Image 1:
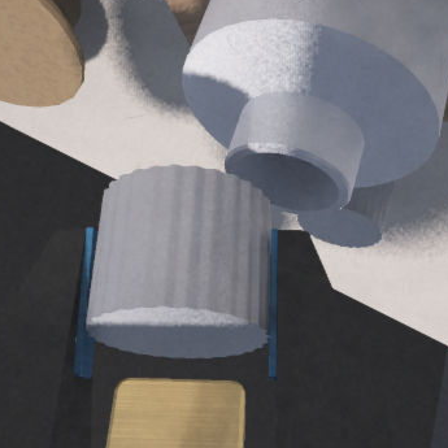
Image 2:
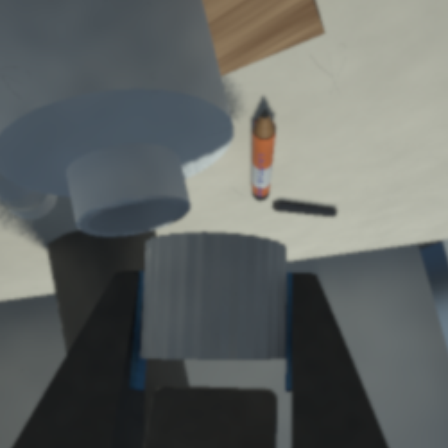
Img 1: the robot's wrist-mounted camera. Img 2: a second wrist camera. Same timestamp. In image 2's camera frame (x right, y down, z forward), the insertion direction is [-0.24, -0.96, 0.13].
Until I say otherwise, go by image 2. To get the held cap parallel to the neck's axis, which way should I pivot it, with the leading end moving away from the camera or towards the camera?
Away

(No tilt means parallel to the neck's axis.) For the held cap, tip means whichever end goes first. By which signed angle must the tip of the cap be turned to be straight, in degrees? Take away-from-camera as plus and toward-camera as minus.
+3°

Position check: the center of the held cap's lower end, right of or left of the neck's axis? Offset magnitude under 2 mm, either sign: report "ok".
Right

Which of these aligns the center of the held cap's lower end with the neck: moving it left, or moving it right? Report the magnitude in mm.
Left, 17 mm
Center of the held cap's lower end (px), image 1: (188, 208)
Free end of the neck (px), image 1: (286, 183)
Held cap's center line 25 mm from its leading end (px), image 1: (179, 329)
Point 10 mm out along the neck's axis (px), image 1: (273, 226)
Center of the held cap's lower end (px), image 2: (217, 247)
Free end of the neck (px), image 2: (135, 218)
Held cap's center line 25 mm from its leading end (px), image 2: (214, 352)
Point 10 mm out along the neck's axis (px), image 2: (144, 258)
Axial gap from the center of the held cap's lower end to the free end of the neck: 11 mm
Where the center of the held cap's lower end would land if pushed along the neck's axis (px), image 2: (207, 203)
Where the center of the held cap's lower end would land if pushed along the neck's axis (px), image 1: (205, 161)

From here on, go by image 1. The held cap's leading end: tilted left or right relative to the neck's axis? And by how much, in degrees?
Left, 14 deg

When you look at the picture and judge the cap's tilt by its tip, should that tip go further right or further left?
The tip should go further right.
